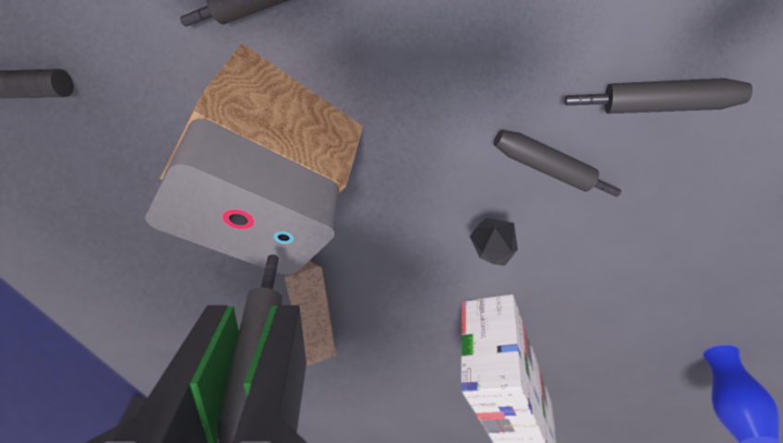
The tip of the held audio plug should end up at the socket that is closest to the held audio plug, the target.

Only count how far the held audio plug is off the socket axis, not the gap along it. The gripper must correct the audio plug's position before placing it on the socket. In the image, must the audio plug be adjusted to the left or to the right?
To the right
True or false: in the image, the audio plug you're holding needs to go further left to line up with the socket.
False
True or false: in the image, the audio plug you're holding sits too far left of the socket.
True
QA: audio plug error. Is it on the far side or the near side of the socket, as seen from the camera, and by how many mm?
Far side, 1.4 mm
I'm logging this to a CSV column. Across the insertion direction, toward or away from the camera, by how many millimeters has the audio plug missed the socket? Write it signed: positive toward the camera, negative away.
-1.4
